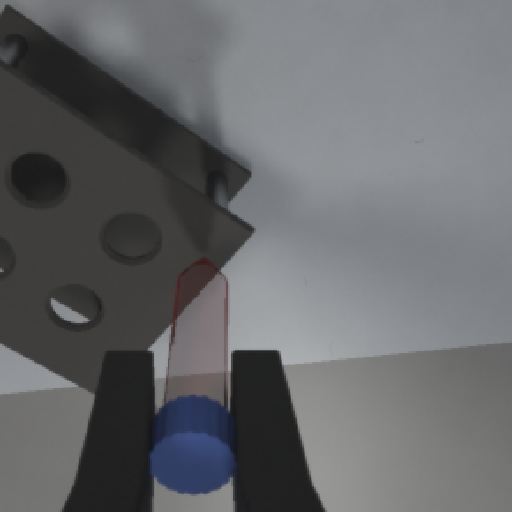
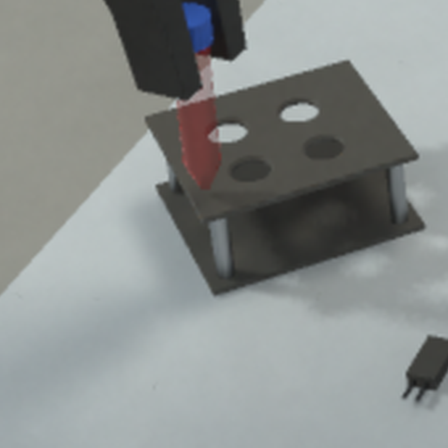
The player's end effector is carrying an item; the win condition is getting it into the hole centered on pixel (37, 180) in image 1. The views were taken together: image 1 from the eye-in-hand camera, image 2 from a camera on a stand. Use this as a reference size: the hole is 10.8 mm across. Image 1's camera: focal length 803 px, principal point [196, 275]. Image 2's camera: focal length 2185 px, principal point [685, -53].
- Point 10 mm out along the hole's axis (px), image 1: [26, 206]
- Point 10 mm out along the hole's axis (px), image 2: [320, 116]
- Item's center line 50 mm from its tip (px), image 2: [187, 30]
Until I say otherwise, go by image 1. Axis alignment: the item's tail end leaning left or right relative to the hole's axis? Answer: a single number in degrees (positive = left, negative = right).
+1
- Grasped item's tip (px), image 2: [205, 187]
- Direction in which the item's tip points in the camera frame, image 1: [0.04, -0.53, 0.85]
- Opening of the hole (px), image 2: [324, 146]
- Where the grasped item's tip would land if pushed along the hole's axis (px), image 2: [206, 193]
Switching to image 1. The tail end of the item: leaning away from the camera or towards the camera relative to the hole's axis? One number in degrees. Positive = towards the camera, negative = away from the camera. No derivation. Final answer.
+2
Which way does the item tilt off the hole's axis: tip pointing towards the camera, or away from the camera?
Away
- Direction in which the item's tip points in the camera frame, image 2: [-0.02, 0.86, 0.51]
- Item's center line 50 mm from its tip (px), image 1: [193, 441]
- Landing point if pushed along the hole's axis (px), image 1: [203, 257]
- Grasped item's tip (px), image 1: [203, 262]
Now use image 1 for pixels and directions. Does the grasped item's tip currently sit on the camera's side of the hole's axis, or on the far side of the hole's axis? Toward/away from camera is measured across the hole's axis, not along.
Far side
